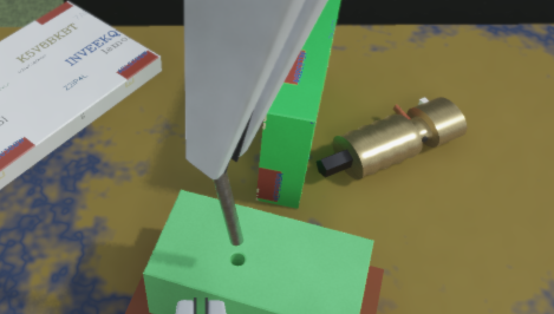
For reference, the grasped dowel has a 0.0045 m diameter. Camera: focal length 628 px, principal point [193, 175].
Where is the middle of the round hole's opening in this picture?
[237, 258]
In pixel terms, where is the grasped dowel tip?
[236, 240]
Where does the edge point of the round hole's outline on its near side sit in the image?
[237, 265]
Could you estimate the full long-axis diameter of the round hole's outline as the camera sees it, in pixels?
15 px
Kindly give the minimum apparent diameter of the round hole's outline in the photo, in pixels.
13 px
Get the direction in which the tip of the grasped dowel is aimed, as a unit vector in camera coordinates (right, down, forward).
[0.22, 0.72, 0.66]
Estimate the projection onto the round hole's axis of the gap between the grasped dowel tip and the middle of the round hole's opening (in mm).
16 mm
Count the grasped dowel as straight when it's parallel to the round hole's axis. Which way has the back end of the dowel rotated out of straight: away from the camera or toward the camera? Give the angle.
Away from the camera, 7°
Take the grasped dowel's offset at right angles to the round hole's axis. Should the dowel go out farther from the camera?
Yes
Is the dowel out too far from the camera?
No
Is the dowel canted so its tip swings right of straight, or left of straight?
Right
